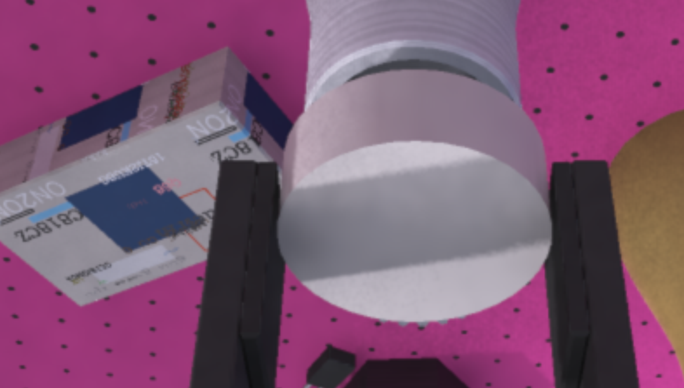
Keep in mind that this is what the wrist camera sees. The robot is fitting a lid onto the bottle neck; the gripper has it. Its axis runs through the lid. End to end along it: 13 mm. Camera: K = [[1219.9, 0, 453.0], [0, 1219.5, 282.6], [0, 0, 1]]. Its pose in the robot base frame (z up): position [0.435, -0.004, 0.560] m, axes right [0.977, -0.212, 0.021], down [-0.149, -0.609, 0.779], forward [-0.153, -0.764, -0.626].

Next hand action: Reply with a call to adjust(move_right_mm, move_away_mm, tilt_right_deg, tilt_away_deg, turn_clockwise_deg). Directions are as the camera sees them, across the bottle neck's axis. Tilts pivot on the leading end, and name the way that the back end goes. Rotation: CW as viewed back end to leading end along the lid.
adjust(-0.2, 0.1, 0, 0, 0)

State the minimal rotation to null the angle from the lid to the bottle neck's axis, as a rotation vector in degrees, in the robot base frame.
[0, 0, 0]

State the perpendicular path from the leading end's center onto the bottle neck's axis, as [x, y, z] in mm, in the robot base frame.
[-0.2, 0.0, 0.0]

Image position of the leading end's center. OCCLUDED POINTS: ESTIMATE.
(415, 167)

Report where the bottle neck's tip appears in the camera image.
(413, 128)

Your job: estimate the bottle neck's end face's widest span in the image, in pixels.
209

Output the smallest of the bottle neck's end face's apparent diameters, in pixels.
152

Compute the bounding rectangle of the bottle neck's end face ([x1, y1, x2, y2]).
[308, 47, 517, 199]

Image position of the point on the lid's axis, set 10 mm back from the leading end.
(415, 224)

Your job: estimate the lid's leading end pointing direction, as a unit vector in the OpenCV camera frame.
[-0.02, -0.78, 0.63]

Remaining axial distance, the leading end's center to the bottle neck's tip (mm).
7.4 mm

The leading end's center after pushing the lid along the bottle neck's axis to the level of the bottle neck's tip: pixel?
(414, 127)

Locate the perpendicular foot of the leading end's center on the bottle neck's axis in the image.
(413, 167)

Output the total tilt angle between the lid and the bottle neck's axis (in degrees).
0
